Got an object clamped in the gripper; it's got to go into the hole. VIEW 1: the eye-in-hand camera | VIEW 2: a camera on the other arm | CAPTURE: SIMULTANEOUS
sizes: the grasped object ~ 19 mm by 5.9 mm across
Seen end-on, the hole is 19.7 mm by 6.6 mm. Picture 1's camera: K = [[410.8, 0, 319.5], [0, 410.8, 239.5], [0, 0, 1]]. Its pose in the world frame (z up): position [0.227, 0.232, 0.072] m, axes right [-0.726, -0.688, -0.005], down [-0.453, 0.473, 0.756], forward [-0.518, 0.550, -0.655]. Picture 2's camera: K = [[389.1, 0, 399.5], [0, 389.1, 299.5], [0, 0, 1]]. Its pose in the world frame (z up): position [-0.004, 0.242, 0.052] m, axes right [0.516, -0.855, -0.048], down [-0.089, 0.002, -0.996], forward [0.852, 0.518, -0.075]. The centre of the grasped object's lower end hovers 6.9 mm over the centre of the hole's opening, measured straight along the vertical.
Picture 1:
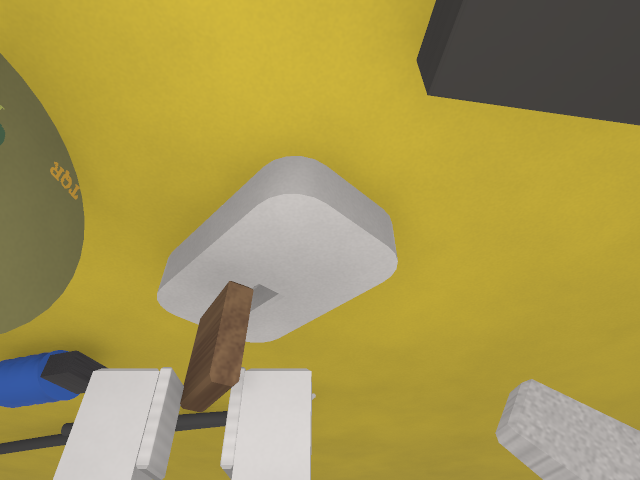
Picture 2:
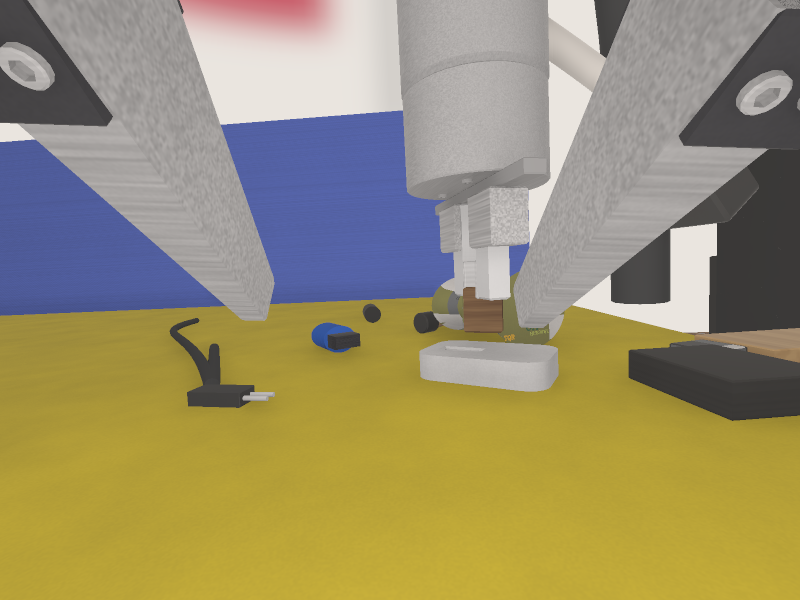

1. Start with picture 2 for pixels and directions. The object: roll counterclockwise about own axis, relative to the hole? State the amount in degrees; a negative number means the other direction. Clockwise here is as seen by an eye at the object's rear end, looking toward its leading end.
12

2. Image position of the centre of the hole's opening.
(461, 348)

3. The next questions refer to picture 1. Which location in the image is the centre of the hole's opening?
(247, 306)

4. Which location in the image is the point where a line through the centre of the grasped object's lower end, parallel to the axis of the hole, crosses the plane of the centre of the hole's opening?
(230, 278)

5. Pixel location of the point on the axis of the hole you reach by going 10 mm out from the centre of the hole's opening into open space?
(242, 339)

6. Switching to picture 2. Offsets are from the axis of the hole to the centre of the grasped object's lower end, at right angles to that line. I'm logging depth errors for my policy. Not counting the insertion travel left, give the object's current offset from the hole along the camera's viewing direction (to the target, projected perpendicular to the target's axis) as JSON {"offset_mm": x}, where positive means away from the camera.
{"offset_mm": 7.4}

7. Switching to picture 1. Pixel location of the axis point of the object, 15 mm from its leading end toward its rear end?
(213, 360)

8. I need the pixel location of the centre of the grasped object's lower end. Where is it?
(226, 301)

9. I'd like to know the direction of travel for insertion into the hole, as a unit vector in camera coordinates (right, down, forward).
[0.00, -0.76, 0.66]

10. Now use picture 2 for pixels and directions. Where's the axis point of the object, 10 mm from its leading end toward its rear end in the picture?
(483, 312)

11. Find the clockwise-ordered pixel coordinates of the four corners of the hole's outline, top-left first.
(440, 348), (446, 346), (482, 348), (478, 351)

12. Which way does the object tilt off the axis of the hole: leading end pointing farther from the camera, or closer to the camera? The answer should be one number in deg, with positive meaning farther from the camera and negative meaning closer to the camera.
-1

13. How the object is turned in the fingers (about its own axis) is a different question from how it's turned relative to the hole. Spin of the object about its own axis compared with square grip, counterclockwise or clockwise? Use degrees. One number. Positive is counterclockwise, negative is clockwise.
-32

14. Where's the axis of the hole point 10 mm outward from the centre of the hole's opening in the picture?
(460, 328)

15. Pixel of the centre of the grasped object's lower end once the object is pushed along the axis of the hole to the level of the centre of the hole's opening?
(484, 345)

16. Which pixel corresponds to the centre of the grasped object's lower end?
(483, 332)

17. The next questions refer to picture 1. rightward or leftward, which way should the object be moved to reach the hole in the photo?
rightward

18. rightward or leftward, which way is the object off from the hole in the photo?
leftward
